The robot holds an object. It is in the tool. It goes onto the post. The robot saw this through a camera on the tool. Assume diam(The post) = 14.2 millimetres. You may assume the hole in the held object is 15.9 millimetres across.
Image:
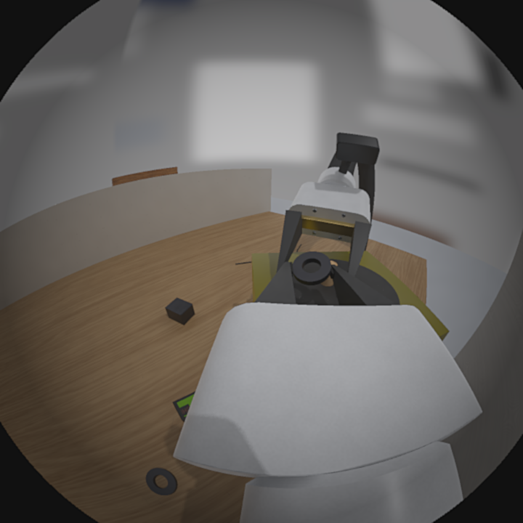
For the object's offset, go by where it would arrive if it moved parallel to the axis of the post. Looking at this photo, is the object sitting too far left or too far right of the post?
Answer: It's sitting too far left.
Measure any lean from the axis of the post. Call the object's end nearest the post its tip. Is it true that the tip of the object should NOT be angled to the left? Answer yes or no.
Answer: no
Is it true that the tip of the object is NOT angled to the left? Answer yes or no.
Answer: yes
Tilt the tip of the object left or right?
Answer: Left
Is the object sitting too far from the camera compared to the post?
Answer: No
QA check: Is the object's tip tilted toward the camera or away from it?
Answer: The tip is tilted 23° away from the camera.
